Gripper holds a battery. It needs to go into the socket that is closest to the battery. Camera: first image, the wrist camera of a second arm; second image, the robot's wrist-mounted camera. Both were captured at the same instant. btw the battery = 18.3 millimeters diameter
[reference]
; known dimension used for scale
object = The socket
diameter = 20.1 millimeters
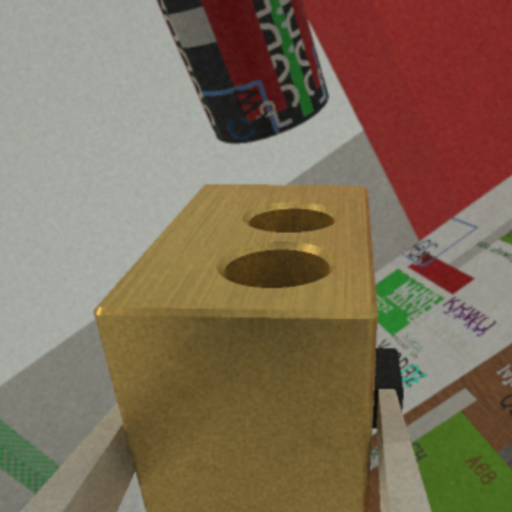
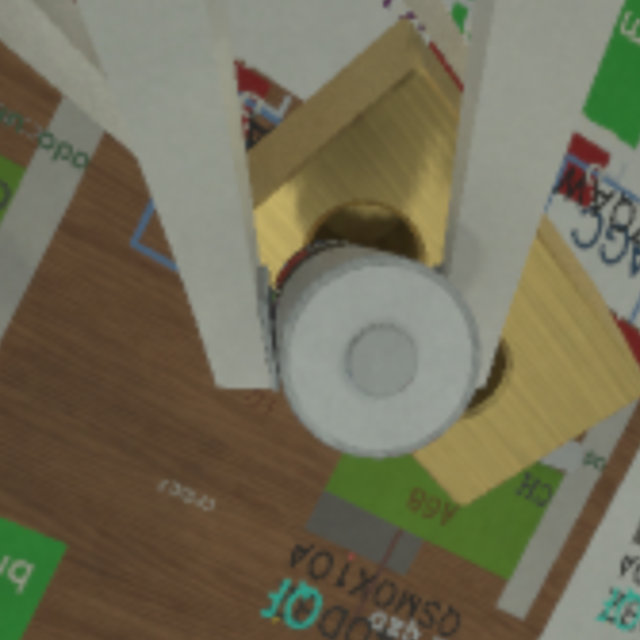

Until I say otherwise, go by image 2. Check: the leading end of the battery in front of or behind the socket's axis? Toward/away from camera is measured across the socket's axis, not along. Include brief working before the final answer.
Image 2: tip at (331,301), socket at (363,262)
Image 1: tip at (272,116), socket at (277,262)
Let g be the gap along the axis, d the offset away from image 2's camera, and s the offset to the right in image 2
s ≈ -5.3 mm
In image 2 it looks 5.7 mm out along the axis: 0.36 g + 0.93 d + 0.04 s = 5.7
In image 1 it looks 22.0 mm out along the axis: 0.92 g + 0.26 d + 0.28 s = 22.0
Solving: g = 26.6 mm, d = -4.0 mm
Final answer: In front
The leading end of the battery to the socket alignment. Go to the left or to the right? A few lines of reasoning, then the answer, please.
Tip at (331,301), socket at (363,262)
Gap along the axis ≈ 26.6 mm
Pushed straight in, it lands at (333,240)
Its miss has a component of 29.9 px to the left
Scale that way ≈ 5.62 px/mm
Offset = 29.9 / 5.62 = 5.3 mm
Final answer: Right
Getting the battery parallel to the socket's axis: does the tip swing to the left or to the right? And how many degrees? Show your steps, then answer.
Tip at (331,301)
50 mm back along its center line: (364,340)
If it were straight, that would be at (324,483)
The difference has a component of 39.8 px to the right
At about 9.27 px/mm, that's 39.8 / 9.27 = 4.3 mm
Its back end leans asin(4.3 / 50) = 5° that way, so its tip points to the left
Final answer: Right, 5 degrees
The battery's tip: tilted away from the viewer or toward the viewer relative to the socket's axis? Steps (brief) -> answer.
Tip at (331,301)
50 mm back along its center line: (364,340)
If it were straight, that would be at (324,483)
The difference has a component of 129.7 px toward the viewer
At about 8.0 px/mm, that's 129.7 / 8.0 = 16.2 mm
Its back end leans asin(16.2 / 50) = 19° that way, so its tip points away from the viewer
Final answer: Away
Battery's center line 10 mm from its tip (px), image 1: (247,46)
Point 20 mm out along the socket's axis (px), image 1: (270,152)
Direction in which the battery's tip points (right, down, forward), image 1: [0.27, 0.70, 0.66]
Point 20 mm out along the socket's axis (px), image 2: (365,308)
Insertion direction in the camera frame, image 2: [-0.01, -0.59, 0.81]
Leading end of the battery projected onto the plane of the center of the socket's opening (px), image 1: (281,276)
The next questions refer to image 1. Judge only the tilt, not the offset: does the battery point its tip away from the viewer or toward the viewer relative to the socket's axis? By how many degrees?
Away, 9 degrees
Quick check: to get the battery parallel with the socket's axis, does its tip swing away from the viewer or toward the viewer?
Toward
